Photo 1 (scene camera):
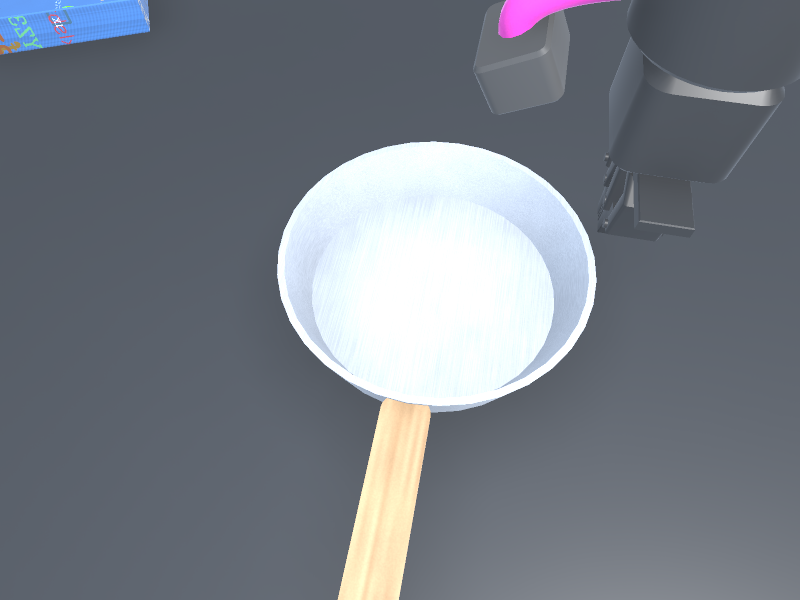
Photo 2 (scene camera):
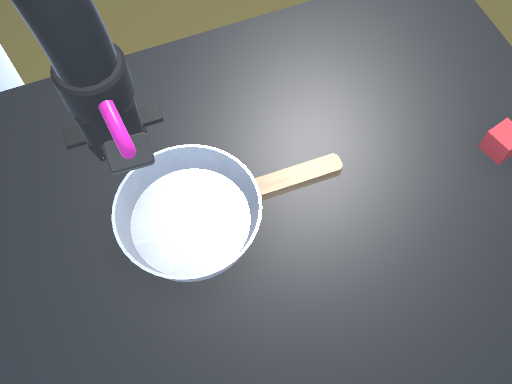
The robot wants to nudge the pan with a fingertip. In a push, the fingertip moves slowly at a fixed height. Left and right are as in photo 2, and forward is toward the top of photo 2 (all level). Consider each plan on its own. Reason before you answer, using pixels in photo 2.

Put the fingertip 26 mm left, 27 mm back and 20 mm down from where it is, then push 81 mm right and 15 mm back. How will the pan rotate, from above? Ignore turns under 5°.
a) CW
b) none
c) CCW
Center of mass: (195, 215)
Path: (103, 184) to (173, 195)
Looking along the push, its line passes 22 mm left of the center of mass.
Pushing on the left turns it clockwise.
Answer: a

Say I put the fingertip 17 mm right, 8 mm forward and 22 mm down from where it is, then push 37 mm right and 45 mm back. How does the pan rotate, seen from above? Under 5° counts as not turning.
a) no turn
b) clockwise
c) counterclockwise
Center of mass: (195, 215)
Path: (144, 158) to (174, 192)
The line of the push goes through the center of mass.
That leaves almost no lever to turn it.
Answer: a
